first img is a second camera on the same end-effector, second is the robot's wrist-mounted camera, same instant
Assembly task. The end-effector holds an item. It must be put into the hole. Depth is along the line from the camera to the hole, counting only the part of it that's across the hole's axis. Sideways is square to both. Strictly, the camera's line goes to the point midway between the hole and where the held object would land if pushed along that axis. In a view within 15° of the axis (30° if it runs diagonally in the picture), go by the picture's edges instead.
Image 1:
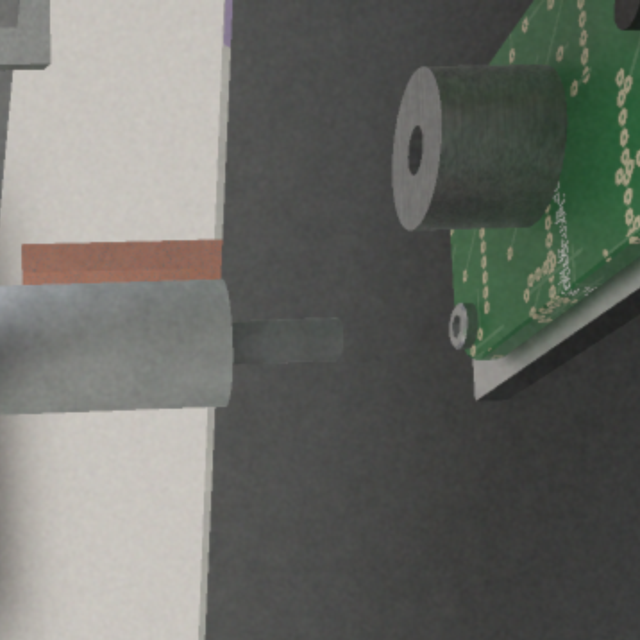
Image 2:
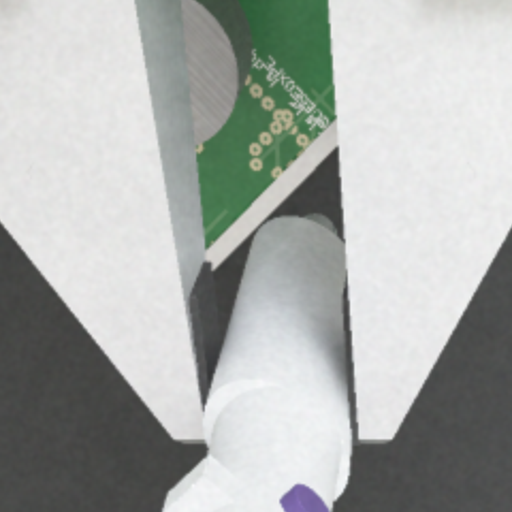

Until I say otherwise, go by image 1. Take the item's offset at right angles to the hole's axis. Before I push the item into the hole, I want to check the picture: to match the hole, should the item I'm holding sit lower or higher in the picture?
higher
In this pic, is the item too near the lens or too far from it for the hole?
Too near
